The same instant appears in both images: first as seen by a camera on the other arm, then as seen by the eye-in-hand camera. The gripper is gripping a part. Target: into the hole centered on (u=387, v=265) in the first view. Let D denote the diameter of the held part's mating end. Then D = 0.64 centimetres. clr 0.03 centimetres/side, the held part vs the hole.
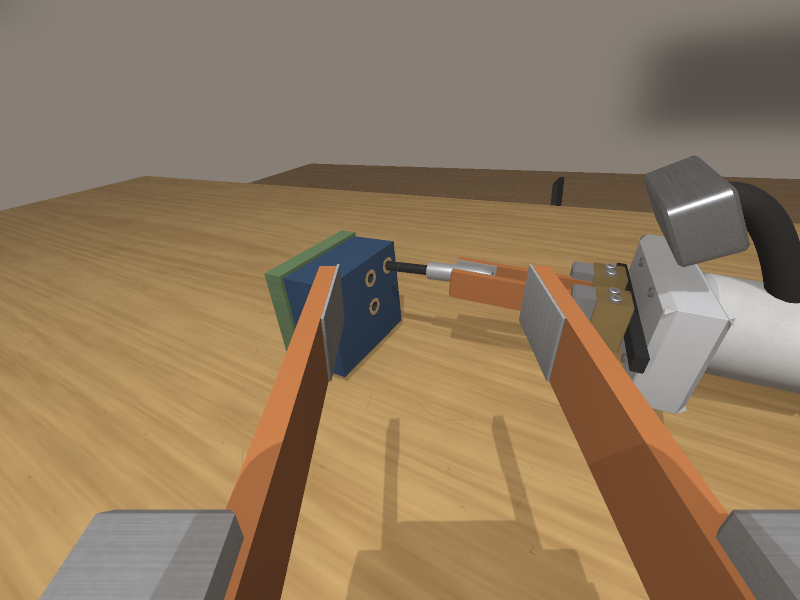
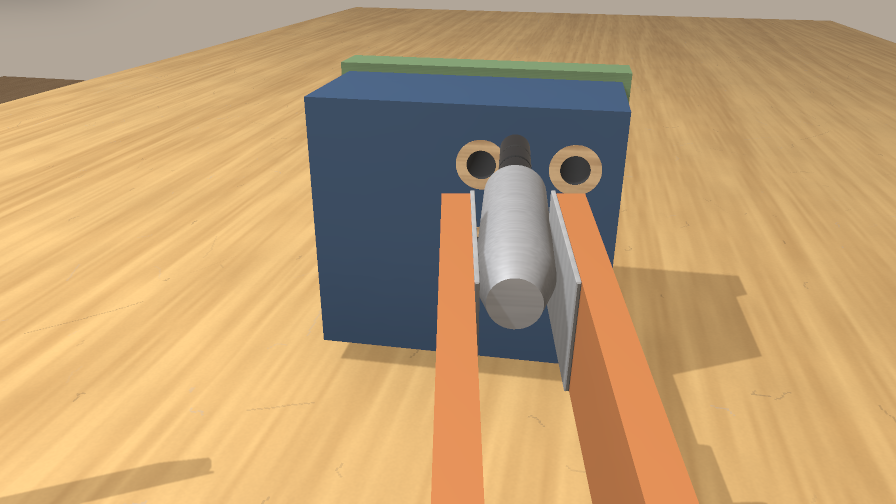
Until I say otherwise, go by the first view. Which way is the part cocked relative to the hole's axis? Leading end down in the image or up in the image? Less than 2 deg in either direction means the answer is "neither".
down
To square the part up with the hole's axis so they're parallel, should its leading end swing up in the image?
yes
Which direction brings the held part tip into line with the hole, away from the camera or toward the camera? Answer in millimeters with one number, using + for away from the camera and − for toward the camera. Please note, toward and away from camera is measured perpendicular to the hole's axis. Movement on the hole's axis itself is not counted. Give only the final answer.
+15.0
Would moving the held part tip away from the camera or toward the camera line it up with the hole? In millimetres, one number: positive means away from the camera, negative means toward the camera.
+15.0
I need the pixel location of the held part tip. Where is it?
(387, 265)
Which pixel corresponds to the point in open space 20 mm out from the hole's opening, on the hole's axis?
(412, 269)
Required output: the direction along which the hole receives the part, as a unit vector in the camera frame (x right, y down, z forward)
[-0.86, -0.18, 0.47]
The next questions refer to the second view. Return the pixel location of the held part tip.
(515, 147)
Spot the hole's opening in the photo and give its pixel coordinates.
(575, 170)
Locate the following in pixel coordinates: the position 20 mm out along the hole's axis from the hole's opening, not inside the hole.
(574, 200)
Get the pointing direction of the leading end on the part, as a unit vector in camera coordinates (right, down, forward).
[0.08, -0.41, 0.91]
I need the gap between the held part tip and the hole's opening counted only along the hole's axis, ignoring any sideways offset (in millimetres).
8.5 mm
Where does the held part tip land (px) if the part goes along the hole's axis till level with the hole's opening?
(518, 137)
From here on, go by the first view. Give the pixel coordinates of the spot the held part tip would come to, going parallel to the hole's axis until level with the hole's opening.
(376, 263)
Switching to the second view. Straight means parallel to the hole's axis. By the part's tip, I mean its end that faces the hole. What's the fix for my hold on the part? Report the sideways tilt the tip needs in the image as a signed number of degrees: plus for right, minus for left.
5°
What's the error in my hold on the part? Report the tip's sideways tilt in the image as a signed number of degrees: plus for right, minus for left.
-5°
